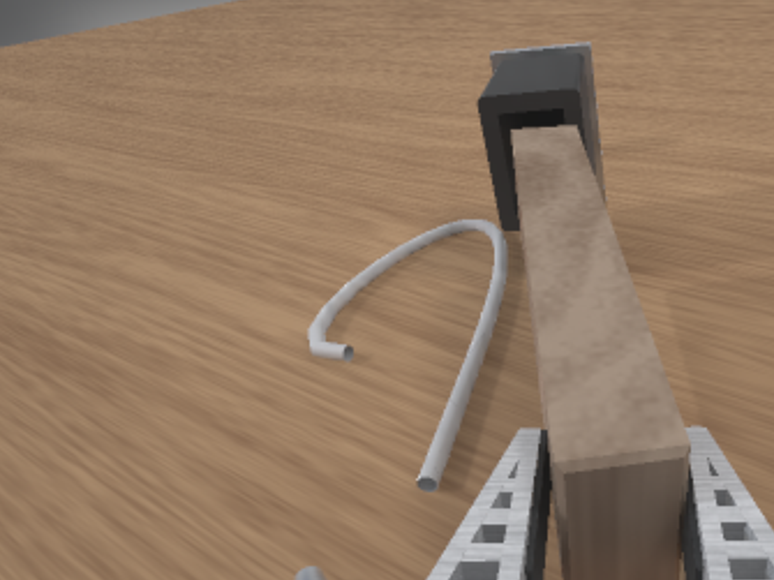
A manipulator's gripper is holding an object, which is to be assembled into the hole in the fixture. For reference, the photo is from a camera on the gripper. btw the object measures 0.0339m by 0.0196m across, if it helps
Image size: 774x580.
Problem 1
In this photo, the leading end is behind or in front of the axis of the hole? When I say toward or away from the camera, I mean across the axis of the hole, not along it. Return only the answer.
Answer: in front

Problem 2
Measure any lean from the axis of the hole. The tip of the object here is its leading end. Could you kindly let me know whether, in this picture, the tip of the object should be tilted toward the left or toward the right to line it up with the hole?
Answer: The tip should be tilted toward the right.

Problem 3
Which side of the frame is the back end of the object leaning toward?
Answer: Right

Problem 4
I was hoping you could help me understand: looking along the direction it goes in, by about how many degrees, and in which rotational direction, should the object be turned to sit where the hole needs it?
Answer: 4° counterclockwise

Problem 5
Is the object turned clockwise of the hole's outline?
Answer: Yes.

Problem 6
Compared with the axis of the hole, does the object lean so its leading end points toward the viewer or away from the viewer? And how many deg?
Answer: 0°
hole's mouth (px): x=538, y=164
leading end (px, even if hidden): x=546, y=178
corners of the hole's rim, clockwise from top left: x=497, y=114, x=563, y=108, x=575, y=210, x=515, y=215
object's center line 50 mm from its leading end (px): x=564, y=258
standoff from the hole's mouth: 1.34 cm
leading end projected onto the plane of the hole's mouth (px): x=549, y=163
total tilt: 10°
